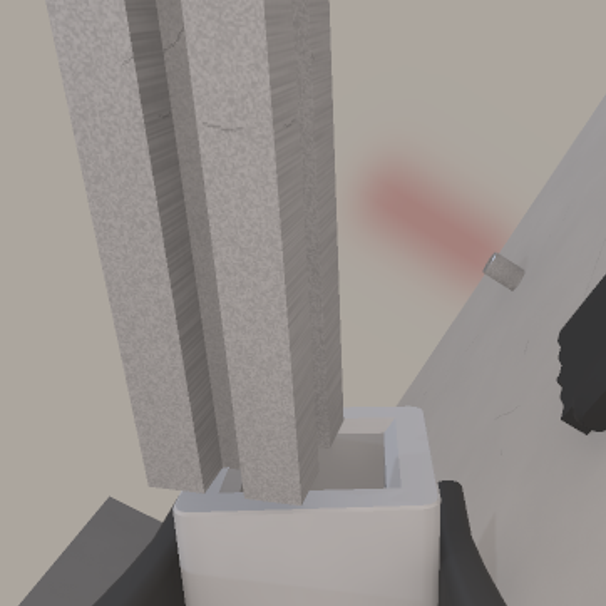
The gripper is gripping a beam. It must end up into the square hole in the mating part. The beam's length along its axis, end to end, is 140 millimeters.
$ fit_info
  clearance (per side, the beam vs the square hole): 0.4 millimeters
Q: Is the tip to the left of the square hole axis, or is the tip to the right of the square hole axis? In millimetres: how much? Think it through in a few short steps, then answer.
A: Tip at (253,451), square hole at (317,450)
Gap along the axis ≈ 4.9 mm
Pushed straight in, it lands at (256,482)
Its miss has a component of 62.6 px to the left
Scale that way ≈ 6.98 px/mm
Offset = 62.6 / 6.98 = 9.0 mm
Answer: Left, 9.0 mm

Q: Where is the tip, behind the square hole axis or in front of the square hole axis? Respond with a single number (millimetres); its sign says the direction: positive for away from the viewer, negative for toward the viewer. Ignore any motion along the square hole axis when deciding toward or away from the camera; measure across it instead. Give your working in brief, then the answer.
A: Tip at (253,451), square hole at (317,450)
Gap along the axis ≈ 4.9 mm
Pushed straight in, it lands at (256,482)
Its miss has a component of 26.6 px toward the viewer
Scale that way ≈ 3.08 px/mm
Offset = 26.6 / 3.08 = 8.6 mm
Answer: -8.6

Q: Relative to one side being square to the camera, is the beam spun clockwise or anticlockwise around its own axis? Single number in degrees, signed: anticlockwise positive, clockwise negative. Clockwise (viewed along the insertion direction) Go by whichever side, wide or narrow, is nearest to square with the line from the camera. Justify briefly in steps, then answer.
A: Across its tip, its midline runs from (184,442) to (324,459)
Square to the camera, that would run from (176,460) to (326,441)
So it's rolled about 25° clockwise
Answer: -25

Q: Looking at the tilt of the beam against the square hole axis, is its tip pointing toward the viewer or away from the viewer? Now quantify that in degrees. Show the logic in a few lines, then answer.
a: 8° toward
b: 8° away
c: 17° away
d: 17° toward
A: If it were straight, the beam would be seen about 64° from end-on
It's seen about 56° from end-on
Its tail end leans 64 - 56 = 8° toward the viewer, so its tip points away from the viewer
Answer: b

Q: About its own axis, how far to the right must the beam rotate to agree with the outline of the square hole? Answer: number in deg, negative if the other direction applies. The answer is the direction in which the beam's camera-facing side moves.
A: 13

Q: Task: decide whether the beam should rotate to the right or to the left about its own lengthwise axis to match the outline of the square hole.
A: Right

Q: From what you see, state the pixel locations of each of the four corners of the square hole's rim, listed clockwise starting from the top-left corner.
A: (258,424), (383,422), (386,481), (236,485)

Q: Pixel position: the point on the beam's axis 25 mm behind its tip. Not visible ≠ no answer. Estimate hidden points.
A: (234,280)

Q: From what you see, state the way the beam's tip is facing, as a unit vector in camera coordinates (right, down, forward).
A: [-0.05, 0.86, 0.51]

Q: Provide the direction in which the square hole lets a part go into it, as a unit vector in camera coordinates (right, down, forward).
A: [-0.03, 0.93, 0.37]

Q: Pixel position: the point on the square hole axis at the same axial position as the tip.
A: (315,421)
